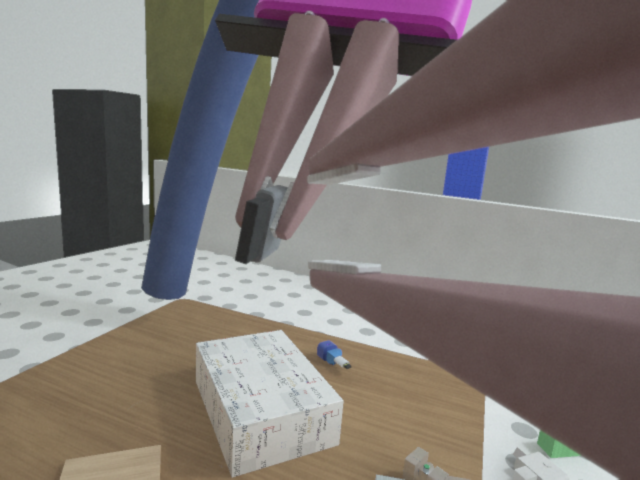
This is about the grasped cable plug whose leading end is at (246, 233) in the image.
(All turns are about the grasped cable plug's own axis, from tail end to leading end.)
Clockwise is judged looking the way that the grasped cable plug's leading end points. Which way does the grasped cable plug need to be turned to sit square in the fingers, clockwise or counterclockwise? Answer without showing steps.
Clockwise
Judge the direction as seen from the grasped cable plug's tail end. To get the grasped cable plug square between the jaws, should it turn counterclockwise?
No
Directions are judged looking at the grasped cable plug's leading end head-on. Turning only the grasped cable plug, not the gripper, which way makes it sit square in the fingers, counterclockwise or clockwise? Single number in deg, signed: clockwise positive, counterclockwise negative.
-4
